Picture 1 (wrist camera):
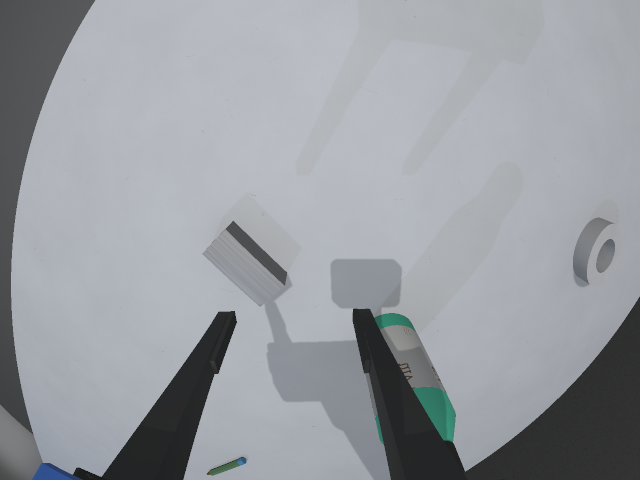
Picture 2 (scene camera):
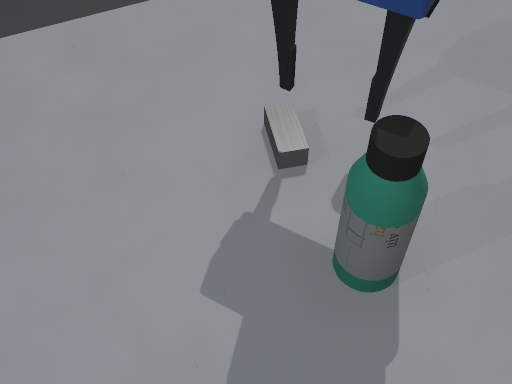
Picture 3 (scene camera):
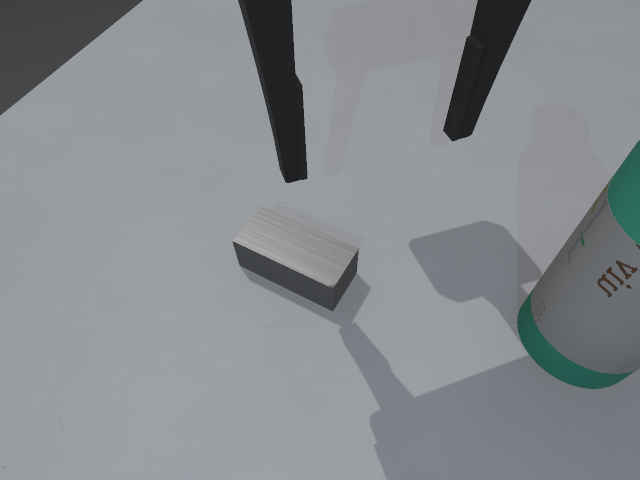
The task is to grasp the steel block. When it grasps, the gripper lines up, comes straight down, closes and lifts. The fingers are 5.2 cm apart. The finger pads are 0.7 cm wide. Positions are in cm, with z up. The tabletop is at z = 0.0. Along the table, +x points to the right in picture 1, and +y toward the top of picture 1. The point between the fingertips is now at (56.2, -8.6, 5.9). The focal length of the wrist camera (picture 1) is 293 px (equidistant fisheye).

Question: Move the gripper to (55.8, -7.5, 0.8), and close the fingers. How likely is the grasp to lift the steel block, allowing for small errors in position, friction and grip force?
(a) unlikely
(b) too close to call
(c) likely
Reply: a

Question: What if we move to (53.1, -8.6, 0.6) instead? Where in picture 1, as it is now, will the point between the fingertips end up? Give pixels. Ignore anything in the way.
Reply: (247, 267)

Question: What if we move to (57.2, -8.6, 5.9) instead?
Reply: (315, 316)
